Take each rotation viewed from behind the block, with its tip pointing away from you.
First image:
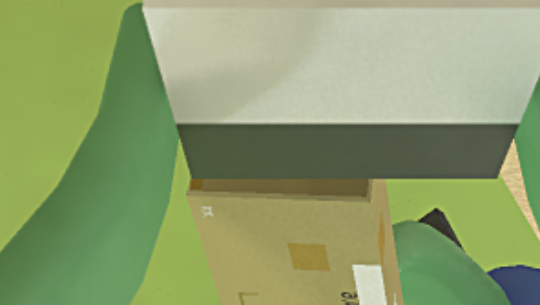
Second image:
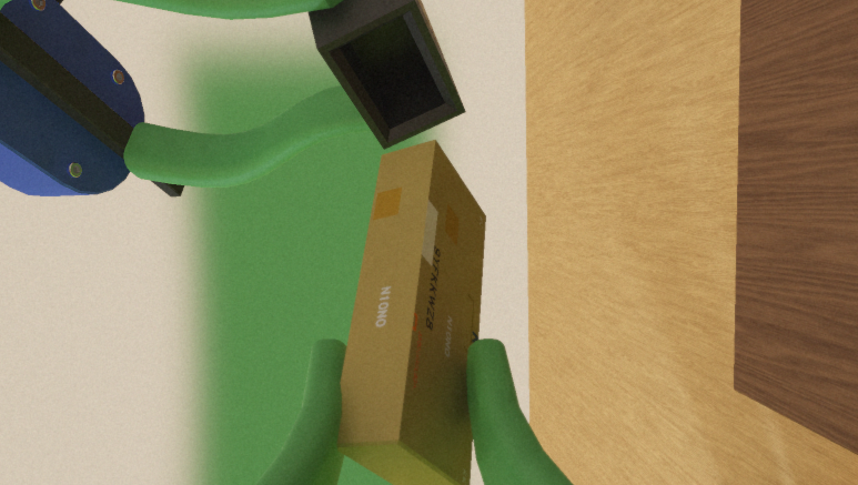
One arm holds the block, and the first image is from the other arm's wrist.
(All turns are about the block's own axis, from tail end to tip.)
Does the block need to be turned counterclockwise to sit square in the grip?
No
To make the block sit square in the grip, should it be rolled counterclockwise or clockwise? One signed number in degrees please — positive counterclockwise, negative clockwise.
-29
